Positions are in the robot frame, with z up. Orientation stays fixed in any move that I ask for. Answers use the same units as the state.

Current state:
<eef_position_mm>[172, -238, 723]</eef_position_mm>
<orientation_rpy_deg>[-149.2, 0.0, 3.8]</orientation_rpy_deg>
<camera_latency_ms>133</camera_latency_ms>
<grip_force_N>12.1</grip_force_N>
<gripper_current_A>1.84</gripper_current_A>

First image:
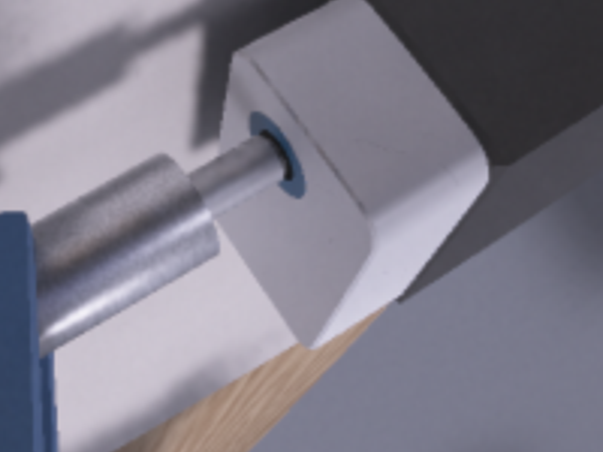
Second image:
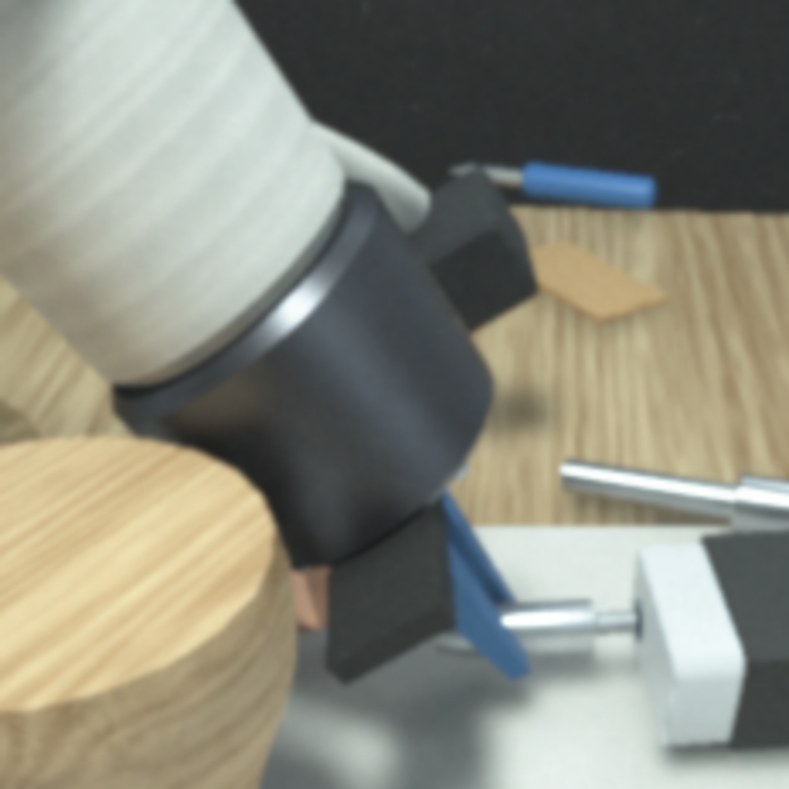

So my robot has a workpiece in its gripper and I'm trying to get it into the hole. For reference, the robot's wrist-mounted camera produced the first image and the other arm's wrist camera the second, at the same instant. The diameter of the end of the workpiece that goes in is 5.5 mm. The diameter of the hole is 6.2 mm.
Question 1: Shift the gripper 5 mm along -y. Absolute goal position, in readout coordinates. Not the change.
[172, -243, 723]
